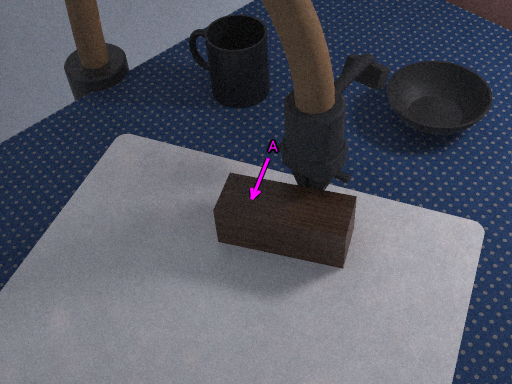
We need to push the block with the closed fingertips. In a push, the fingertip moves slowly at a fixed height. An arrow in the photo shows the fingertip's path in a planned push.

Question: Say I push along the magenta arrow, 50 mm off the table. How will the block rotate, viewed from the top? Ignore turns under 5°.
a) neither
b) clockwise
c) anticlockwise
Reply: c
